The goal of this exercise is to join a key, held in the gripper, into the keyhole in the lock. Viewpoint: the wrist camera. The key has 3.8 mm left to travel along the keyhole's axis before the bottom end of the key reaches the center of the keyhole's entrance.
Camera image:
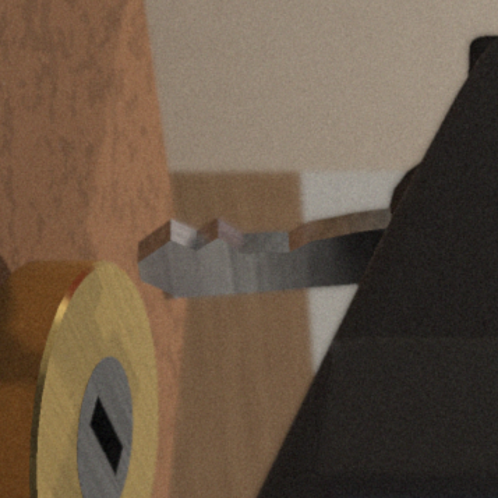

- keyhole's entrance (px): (106,436)
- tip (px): (139,261)
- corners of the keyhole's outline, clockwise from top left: (97,394), (122,446), (115,476), (88,425)
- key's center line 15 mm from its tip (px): (318,249)
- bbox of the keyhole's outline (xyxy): [88, 394, 122, 476]
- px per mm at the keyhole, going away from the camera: 4.1
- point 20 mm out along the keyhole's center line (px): (336,436)
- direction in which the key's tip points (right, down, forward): [-0.98, 0.07, -0.19]
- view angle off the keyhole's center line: 71°
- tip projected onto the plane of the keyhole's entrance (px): (95,261)
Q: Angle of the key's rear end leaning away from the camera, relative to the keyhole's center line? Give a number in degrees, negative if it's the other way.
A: +11
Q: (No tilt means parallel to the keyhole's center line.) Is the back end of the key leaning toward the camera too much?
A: No
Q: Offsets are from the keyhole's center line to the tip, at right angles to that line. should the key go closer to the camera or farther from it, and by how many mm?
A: farther from the camera, 4.2 mm
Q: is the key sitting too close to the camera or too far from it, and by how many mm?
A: too close to the camera, 4.2 mm
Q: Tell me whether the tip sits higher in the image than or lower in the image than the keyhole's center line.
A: higher
